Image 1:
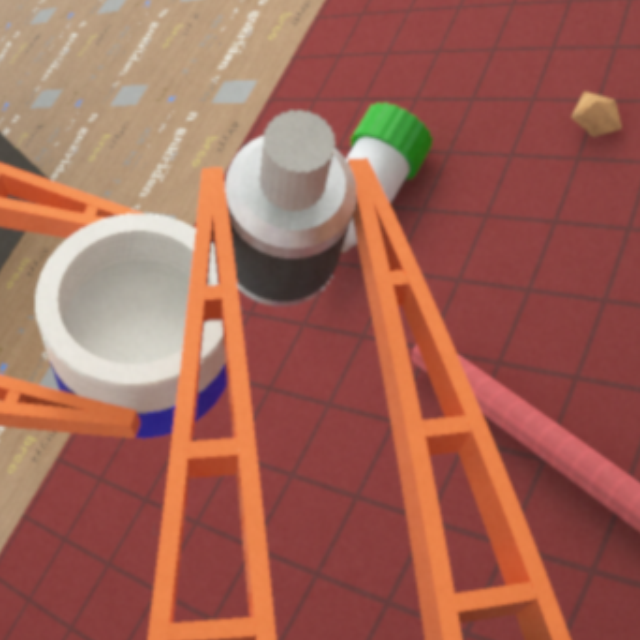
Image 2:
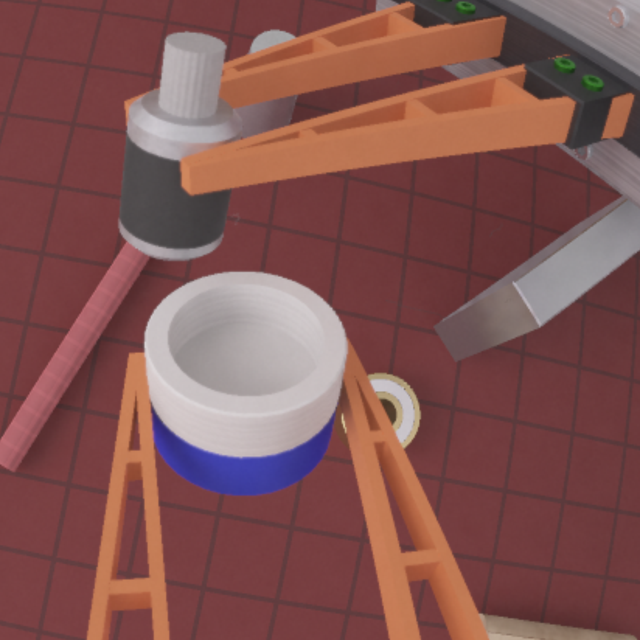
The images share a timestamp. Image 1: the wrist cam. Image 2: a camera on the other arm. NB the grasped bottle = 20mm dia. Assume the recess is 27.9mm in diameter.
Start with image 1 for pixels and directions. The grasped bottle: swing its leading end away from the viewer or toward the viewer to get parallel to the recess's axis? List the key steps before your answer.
Leading end at [279, 257]
30 mm back along its center line: [293, 174]
If it were straight, that would be at [291, 147]
The difference has a component of 25.5 px toward the viewer
At about 5.25 px/mm, that's 25.5 / 5.25 = 4.9 mm
Its back end leans asin(4.9 / 30) = 9° that way, so its leading end points away from the viewer
Answer: Toward
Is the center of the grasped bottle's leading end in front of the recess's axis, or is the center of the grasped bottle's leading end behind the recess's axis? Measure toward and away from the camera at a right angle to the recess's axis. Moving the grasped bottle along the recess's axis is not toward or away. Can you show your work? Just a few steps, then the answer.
Image 1: leading end at [279, 257], recess at [134, 294]
Image 2: leading end at [169, 236], recess at [246, 336]
Let g be the gap along the axis, d the offset away from image 1's camera, and s the offset to the right in image 1
s ≈ 25.7 mm
In image 1 it looks 3.2 mm out along the axis: 0.52 g + 0.85 d - 0.12 s = 3.2
In image 2 it looks 18.5 mm out along the axis: 0.71 g - 0.32 d + 0.63 s = 18.5
Solving: g = 5.2 mm, d = 4.2 mm
Answer: Behind
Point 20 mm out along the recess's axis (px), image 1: [126, 230]
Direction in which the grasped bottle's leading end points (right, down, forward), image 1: [0.06, 0.43, 0.90]
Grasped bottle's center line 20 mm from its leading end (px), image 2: [182, 145]
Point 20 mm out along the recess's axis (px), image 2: [250, 247]
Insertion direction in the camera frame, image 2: [0.07, 0.66, 0.75]
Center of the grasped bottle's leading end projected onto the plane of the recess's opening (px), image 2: [170, 257]
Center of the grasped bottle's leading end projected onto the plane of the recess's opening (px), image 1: [278, 272]
